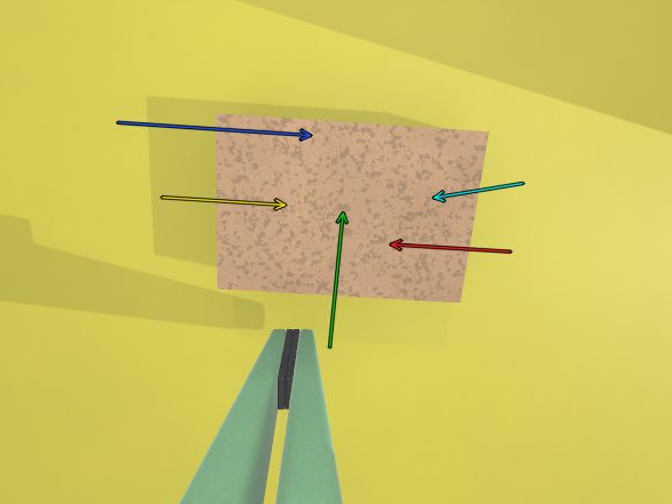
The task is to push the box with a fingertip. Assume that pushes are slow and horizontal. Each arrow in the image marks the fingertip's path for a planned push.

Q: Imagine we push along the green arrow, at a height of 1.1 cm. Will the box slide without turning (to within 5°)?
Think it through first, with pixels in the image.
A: The push goes from (329, 347) to (343, 213).
In the image, it goes mostly up.
The center of mass is at (344, 209).
The push's line passes through the center of mass.
Pushing up, through the center of mass, slides it with almost no turn.
Answer: Yes
